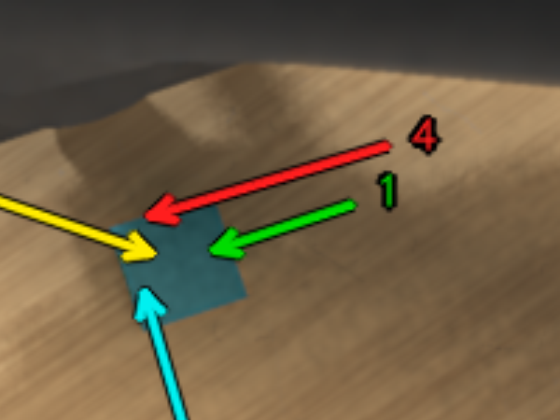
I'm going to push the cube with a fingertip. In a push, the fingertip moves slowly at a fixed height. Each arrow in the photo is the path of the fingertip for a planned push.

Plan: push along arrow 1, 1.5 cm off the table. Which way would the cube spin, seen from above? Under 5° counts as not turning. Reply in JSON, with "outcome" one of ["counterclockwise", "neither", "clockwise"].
{"outcome": "neither"}
